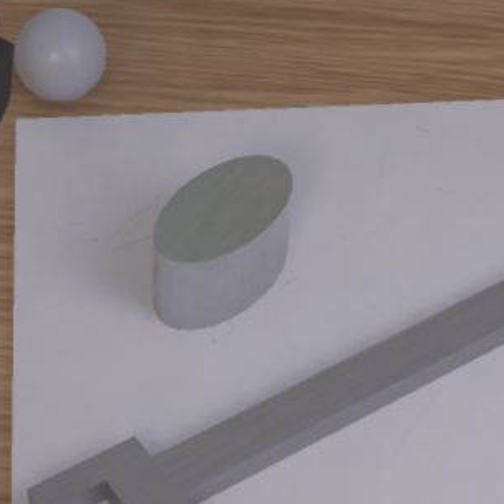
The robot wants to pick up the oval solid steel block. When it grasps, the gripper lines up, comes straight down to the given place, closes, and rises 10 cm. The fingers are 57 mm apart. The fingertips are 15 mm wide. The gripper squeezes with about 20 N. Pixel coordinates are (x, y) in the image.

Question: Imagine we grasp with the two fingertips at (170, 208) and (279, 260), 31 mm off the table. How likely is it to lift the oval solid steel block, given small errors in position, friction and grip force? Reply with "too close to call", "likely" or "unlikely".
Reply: likely
